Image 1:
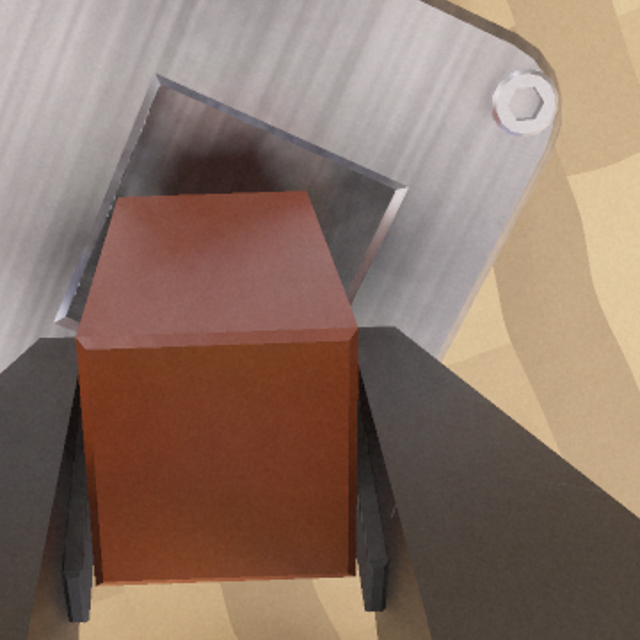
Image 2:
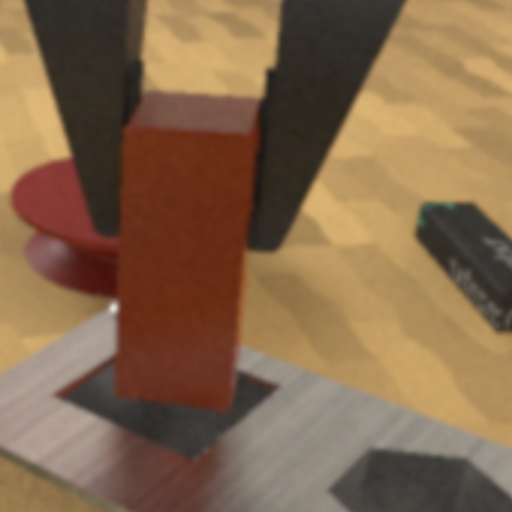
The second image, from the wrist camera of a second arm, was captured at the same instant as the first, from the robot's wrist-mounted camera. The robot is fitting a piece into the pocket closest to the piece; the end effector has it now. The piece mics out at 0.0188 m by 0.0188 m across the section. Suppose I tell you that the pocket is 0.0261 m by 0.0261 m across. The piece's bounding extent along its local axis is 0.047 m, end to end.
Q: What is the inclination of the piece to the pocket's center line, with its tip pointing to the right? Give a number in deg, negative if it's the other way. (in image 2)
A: 1

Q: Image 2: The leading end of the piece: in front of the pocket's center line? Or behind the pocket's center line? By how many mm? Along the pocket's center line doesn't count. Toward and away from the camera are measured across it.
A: 2.3 mm behind

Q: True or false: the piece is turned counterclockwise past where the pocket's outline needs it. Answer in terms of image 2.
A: True

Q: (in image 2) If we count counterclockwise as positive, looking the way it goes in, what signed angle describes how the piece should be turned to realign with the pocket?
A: -25°

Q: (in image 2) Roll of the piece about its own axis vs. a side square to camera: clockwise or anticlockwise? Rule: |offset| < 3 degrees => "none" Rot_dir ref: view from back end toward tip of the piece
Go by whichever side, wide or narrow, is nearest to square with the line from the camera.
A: clockwise

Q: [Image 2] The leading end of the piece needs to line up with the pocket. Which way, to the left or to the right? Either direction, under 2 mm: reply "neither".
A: neither

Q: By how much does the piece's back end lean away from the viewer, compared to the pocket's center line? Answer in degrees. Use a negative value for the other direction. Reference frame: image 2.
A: 1
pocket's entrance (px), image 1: (227, 256)
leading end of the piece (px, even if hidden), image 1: (215, 283)
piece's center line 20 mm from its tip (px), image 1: (217, 344)
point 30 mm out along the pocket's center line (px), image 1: (226, 344)
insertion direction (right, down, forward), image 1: [0.00, -0.36, 0.93]
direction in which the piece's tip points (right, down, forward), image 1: [-0.02, -0.37, 0.93]
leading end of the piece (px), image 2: (178, 377)
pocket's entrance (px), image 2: (168, 391)
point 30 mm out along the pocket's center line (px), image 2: (181, 228)
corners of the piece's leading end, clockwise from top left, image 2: (136, 346), (235, 358), (225, 411), (118, 397)
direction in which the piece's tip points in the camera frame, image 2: [0.01, 0.89, 0.46]
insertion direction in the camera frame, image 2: [0.00, 0.88, 0.48]
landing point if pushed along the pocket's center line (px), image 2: (177, 384)
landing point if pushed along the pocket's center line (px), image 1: (215, 279)

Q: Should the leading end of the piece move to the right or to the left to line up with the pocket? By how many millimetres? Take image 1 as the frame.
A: 1.3 mm right

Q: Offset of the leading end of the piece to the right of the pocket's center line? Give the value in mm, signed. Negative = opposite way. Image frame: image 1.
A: -1.3
